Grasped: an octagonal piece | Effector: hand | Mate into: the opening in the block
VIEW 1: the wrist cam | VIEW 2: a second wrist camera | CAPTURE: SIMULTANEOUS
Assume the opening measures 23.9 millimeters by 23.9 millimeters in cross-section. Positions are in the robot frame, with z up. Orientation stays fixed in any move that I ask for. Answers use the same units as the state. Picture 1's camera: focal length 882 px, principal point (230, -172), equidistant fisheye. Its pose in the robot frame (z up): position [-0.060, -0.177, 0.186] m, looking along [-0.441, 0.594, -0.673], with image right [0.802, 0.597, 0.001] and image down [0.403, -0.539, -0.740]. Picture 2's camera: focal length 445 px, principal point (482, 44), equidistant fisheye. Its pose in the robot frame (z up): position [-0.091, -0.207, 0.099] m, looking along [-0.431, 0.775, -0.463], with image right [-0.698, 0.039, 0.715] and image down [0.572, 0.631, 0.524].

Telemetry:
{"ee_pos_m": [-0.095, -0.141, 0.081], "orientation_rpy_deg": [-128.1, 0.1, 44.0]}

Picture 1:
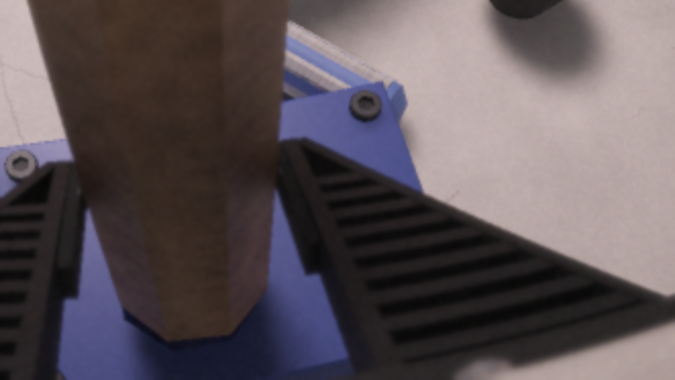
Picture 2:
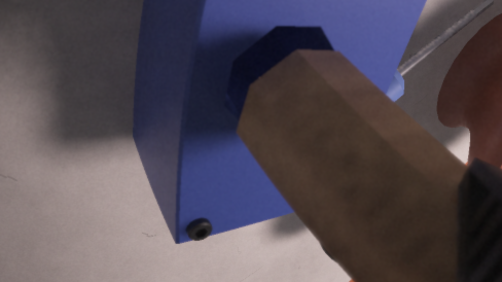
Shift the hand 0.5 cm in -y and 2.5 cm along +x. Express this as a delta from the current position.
[0.025, -0.005, 0.000]

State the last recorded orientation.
[-128.1, 0.1, 44.0]

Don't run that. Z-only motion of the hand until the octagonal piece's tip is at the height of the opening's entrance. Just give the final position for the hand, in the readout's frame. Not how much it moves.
[-0.095, -0.141, 0.075]
